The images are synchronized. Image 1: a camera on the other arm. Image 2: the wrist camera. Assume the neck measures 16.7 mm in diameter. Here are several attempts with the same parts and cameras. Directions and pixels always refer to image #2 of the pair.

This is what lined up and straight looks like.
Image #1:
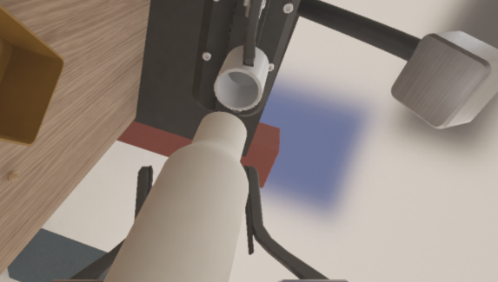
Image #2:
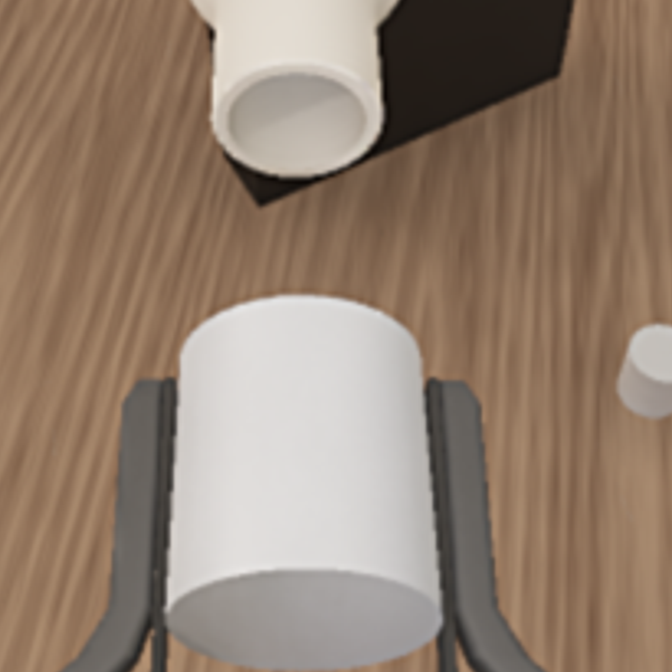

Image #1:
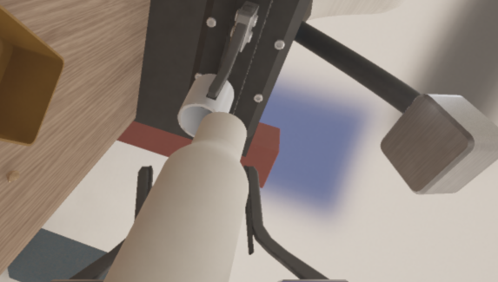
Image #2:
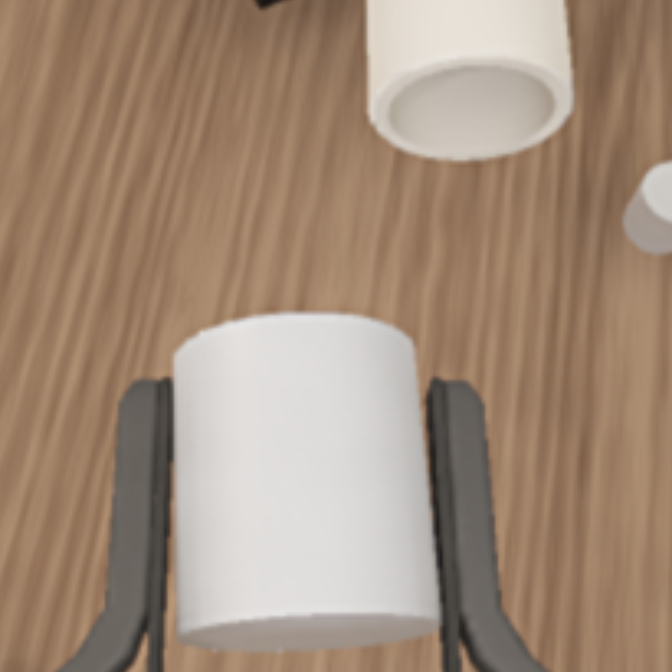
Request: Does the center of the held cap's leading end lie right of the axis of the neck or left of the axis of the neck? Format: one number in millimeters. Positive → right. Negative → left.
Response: -15.2
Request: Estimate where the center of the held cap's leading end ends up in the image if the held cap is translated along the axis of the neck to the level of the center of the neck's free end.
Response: (295, 172)

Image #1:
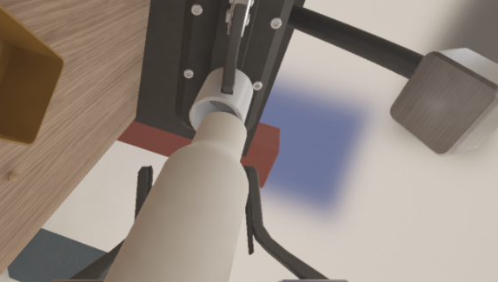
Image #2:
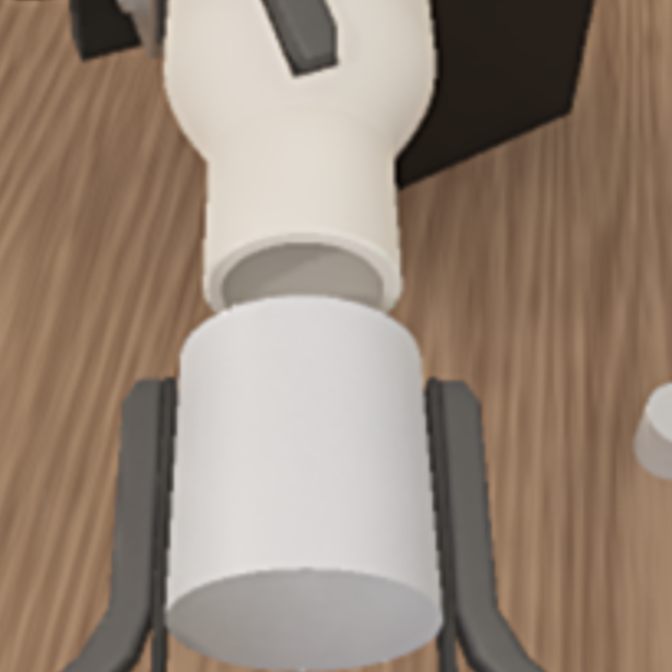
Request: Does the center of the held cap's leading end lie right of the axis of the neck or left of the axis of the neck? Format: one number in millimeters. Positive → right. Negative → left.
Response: -0.3
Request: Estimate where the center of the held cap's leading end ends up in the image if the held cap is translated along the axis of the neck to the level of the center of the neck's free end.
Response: (299, 317)

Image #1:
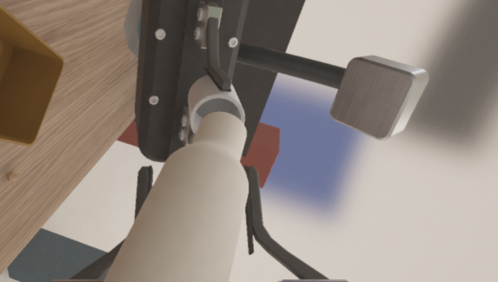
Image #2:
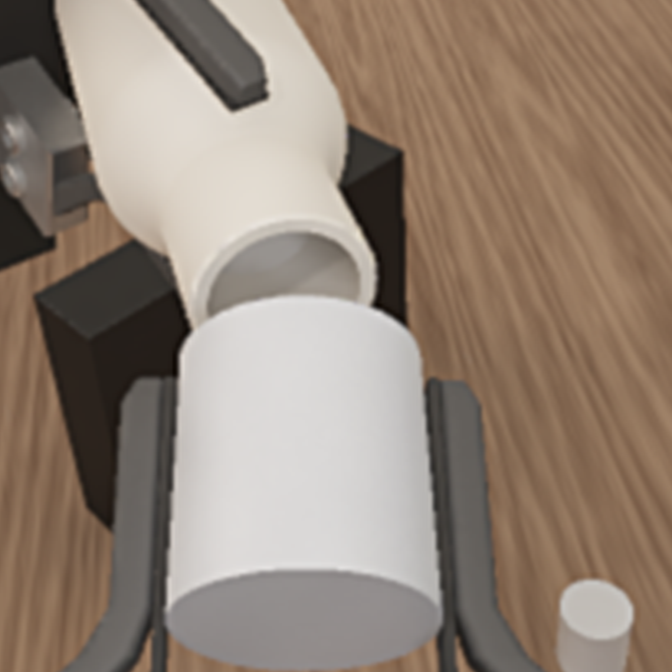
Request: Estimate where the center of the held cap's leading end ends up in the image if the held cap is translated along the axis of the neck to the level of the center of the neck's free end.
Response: (285, 326)

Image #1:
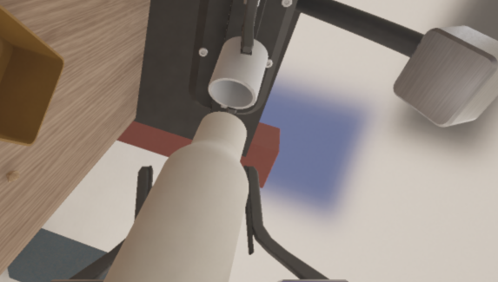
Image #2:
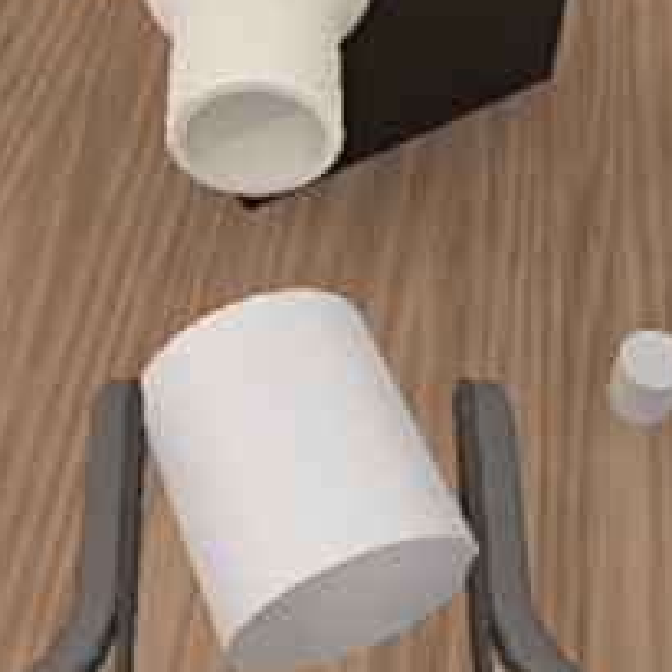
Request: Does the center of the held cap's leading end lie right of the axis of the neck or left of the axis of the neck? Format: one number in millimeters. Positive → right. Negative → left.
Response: 0.0
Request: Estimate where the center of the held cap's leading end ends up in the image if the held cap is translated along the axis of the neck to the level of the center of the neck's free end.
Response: (254, 152)
